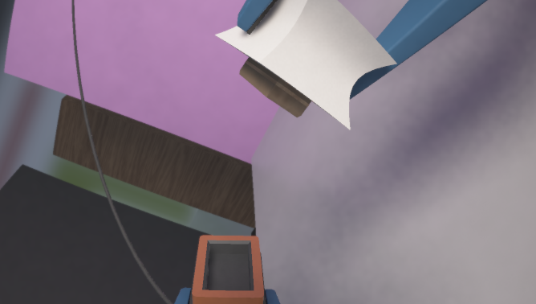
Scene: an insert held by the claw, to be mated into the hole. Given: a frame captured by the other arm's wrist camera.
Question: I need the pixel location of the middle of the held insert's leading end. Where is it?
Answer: (266, 94)
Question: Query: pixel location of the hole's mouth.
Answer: (228, 263)
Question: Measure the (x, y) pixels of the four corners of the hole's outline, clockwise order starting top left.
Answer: (209, 241), (248, 242), (251, 288), (205, 288)
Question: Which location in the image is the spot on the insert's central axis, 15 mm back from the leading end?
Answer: (294, 53)
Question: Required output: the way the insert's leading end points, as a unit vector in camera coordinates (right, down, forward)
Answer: [-0.54, 0.77, 0.33]
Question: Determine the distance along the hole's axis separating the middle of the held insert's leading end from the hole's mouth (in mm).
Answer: 62.9
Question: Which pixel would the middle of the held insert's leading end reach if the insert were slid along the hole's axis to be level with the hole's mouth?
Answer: (257, 261)
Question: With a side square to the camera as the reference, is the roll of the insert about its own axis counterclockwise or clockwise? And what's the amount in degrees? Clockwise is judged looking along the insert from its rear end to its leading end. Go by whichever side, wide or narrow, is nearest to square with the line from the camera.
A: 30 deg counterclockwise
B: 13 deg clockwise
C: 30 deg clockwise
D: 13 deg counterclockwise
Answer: A
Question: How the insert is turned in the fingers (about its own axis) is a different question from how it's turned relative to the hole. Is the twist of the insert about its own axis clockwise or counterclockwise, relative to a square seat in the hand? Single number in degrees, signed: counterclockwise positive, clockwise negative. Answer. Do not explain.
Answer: 10
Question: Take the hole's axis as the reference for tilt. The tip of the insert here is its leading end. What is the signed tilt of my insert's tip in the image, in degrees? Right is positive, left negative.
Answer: -33°
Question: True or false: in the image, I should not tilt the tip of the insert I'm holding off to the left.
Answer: True
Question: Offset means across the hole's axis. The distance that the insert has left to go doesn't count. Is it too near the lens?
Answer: No
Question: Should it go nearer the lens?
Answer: Yes
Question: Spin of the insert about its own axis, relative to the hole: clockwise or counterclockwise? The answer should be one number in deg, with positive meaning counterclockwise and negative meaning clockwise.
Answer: 19
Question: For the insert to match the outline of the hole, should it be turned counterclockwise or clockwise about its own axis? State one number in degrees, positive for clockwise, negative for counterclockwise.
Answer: 19
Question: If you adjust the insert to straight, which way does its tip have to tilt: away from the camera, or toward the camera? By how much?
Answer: Away from the camera, 6 degrees
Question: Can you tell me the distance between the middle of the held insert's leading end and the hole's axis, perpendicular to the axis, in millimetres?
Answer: 10.8
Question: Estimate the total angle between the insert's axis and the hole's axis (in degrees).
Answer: 34
